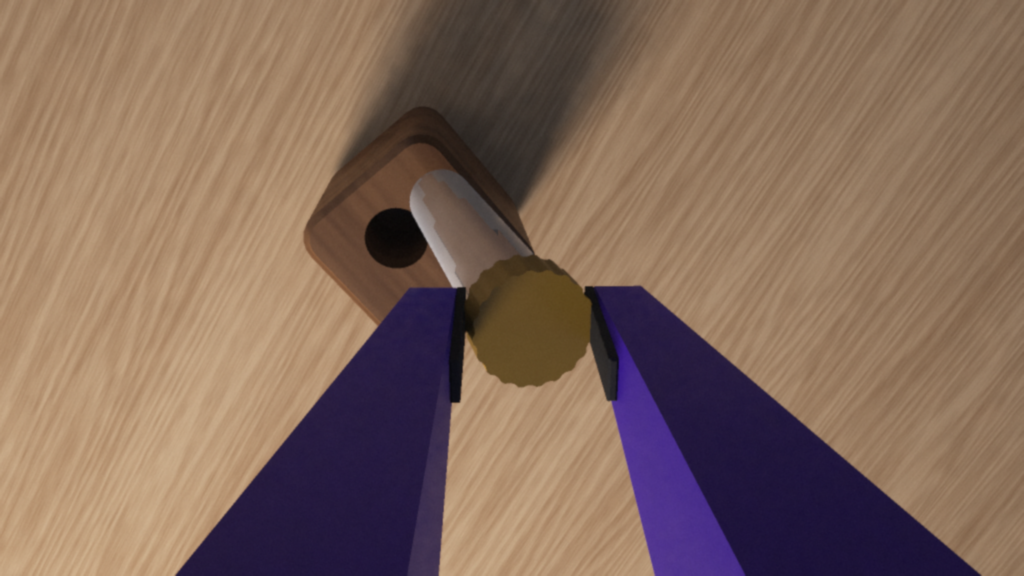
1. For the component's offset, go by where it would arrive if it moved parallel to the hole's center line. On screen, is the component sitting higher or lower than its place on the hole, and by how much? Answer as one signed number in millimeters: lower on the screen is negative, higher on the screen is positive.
+12.1 mm
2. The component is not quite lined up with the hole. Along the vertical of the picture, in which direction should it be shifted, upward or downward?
Downward
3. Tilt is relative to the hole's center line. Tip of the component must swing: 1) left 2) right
2
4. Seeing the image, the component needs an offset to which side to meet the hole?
The left
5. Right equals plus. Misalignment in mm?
11.2 mm
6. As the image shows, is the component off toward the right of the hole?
Yes
